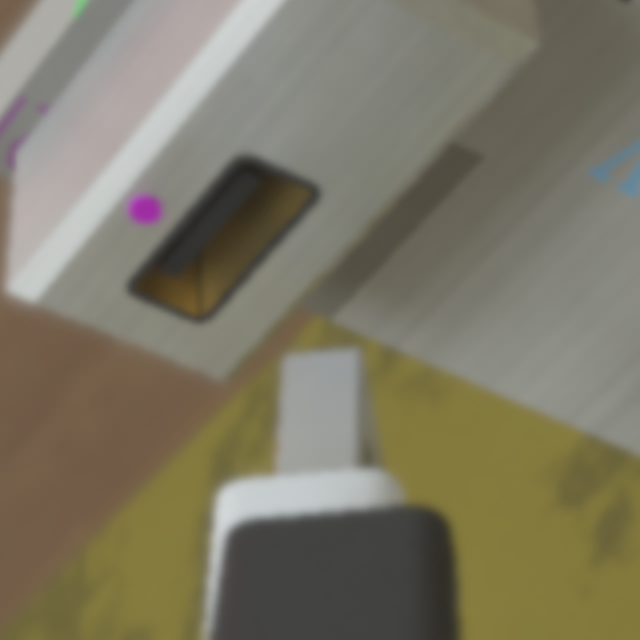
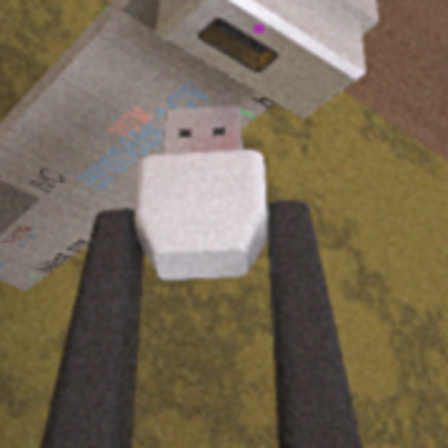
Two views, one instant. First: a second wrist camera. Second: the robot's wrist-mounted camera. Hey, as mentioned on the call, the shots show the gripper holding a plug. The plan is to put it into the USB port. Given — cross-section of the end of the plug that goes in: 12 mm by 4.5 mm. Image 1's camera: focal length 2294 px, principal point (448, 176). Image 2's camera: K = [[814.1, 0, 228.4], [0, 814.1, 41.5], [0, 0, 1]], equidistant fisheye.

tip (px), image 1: (337, 422)
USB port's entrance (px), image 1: (222, 241)
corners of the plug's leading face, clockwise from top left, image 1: (282, 352), (361, 345), (389, 489), (314, 495)
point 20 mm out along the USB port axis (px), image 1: (227, 500)
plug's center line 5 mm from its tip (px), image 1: (335, 486)
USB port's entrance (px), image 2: (238, 45)
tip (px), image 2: (203, 116)
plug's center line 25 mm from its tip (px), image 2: (201, 241)
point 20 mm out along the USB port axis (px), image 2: (233, 139)
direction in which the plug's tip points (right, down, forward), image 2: [-0.01, -0.64, 0.77]
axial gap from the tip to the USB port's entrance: 0.0106 m
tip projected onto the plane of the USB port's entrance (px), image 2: (207, 70)
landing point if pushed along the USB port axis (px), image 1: (328, 293)
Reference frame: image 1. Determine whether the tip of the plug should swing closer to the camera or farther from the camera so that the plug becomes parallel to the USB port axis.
closer
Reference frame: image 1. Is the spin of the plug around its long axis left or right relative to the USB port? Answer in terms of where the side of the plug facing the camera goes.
left
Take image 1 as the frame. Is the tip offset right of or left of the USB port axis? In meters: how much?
right, 0.0063 m
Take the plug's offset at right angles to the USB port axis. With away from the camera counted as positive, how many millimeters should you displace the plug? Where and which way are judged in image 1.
-4.9 mm
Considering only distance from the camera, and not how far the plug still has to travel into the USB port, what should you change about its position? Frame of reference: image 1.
Move it closer to the camera
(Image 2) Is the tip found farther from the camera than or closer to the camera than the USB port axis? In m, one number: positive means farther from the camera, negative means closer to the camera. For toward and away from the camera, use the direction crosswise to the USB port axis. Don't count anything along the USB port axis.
0.0063
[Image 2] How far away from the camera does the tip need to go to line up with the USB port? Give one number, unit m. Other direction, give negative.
-0.0063
